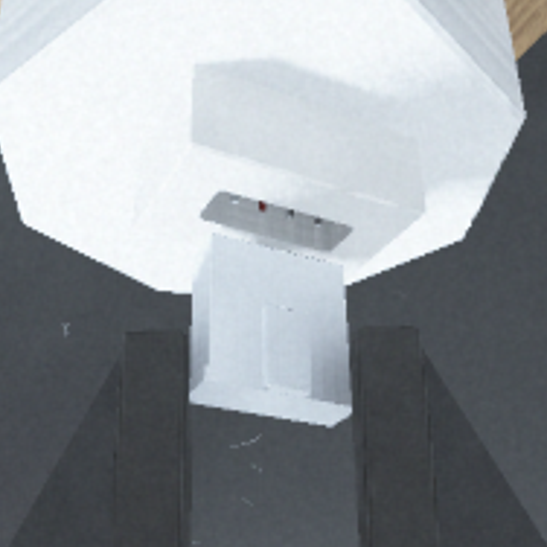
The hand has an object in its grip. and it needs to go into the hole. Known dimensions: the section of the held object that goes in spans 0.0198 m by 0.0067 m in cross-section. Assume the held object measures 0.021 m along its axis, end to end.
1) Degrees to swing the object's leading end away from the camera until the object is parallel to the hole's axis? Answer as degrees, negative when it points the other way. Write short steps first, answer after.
If it were straight, the object would be seen about 59° from end-on
It's seen about 59° from end-on
Its tail end leans 59 - 59 = 0°
Final answer: 0
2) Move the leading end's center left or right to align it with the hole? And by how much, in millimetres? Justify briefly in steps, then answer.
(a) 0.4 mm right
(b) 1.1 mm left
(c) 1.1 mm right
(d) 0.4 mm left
Leading end at (269, 260), hole at (277, 223)
Gap along the axis ≈ 4.1 mm
Pushed straight in, it lands at (268, 234)
Its miss has a component of 8.4 px left
Scale that way ≈ 7.38 px/mm
Offset = 8.4 / 7.38 = 1.1 mm
Final answer: c
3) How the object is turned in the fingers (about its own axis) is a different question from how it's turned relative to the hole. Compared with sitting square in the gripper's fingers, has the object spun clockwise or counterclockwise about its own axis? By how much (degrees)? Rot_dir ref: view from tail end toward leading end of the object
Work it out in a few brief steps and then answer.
Across its leading end, its midline runs from (201, 243) to (332, 275)
Square in the fingers, that would run from (195, 261) to (342, 258)
So it's rolled about 28° clockwise
Final answer: clockwise, 28°
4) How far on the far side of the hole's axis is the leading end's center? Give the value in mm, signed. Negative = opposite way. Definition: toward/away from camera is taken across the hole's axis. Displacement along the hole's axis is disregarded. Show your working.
Leading end at (269, 260), hole at (277, 223)
Gap along the axis ≈ 4.1 mm
Pushed straight in, it lands at (268, 234)
Its miss has a component of 11.1 px farther from the camera
Scale that way ≈ 4.04 px/mm
Offset = 11.1 / 4.04 = 2.7 mm
Final answer: +2.7
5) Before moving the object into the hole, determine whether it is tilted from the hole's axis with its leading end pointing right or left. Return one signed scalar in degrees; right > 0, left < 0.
0
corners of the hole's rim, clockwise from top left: (218, 189), (356, 227), (329, 253), (196, 218)
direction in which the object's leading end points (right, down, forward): [0.00, -0.89, 0.46]
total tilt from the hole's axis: 0°
